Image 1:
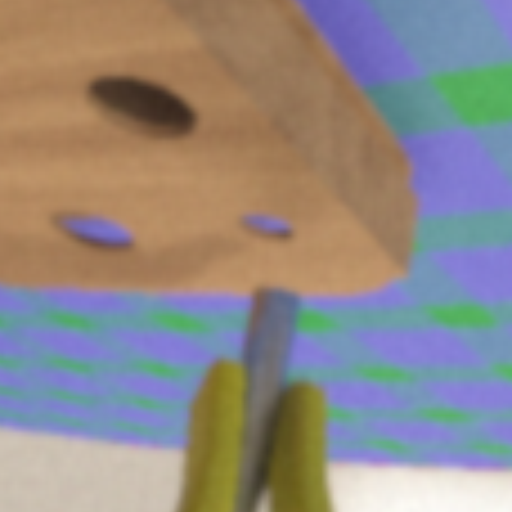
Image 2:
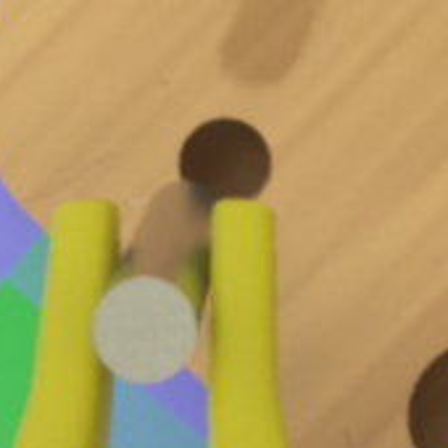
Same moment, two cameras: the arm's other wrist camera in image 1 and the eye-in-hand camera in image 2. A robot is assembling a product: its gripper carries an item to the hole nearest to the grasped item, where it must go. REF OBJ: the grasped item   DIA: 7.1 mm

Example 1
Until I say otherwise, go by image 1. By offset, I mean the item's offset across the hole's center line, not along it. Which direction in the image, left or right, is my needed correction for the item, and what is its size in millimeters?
Left, 3.8 mm

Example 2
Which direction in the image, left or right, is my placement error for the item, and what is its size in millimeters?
Right, 3.8 mm

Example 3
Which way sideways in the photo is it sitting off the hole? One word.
right

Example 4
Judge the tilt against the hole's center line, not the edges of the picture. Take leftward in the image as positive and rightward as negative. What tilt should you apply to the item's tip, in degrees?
-2°

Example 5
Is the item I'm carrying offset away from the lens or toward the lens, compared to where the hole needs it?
It's offset toward the lens.

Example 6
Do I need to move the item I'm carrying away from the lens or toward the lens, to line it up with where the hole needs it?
I need to move it away from the lens.

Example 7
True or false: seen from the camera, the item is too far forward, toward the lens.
True

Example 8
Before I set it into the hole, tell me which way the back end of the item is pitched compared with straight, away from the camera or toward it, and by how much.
Away from the camera by 5°
